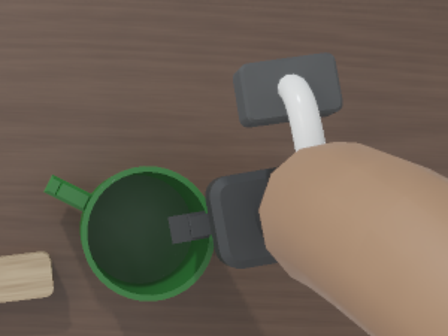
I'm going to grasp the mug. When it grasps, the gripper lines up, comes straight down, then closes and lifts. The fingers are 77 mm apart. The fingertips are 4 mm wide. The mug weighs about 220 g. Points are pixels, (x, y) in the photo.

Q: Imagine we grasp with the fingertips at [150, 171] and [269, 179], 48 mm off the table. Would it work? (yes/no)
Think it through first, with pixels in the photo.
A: Way in: a finger hits the mug at [154, 172].
Answer: no
